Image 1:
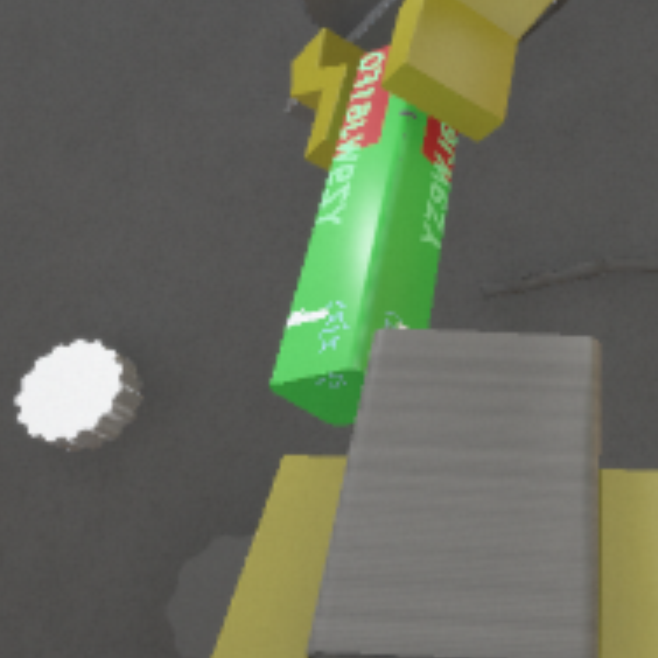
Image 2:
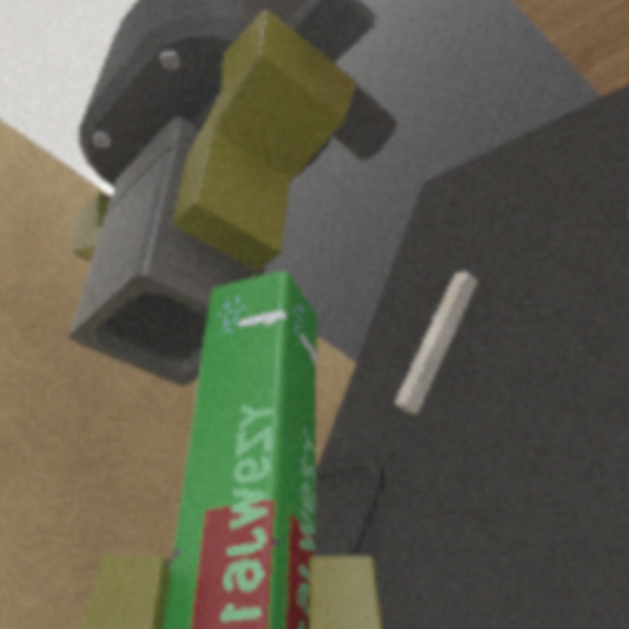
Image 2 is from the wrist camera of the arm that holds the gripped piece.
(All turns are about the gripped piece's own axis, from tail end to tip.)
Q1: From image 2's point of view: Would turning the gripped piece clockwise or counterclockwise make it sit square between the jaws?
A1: clockwise
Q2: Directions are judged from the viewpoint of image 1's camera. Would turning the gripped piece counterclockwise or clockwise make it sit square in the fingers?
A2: counterclockwise
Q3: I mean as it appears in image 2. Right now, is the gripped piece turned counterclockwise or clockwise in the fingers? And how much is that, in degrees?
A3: counterclockwise, 22.4 deg
